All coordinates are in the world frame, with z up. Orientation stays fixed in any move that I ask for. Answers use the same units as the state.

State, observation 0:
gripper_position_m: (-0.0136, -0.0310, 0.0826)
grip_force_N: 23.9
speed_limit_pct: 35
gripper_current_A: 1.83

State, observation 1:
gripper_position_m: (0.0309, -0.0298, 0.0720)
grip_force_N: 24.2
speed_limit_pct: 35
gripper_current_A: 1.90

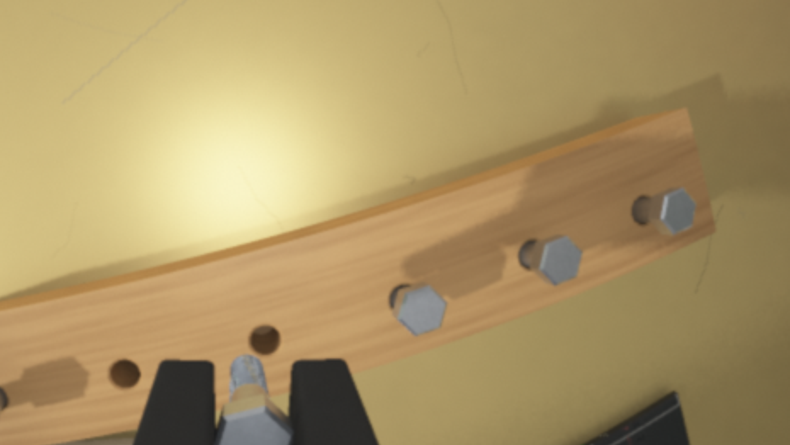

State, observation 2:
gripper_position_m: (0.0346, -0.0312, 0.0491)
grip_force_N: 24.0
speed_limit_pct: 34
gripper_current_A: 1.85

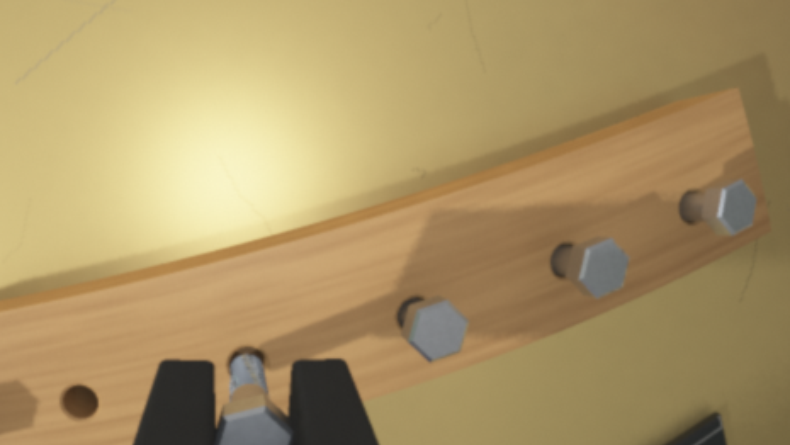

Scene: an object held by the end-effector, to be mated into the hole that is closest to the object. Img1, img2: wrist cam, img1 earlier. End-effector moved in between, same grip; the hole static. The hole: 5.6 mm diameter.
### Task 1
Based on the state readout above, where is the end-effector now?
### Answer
(0.0346, -0.0312, 0.0491)

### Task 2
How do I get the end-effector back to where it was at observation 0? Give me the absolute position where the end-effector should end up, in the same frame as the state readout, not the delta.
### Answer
(-0.0136, -0.0310, 0.0826)

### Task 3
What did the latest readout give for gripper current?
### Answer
1.85 A
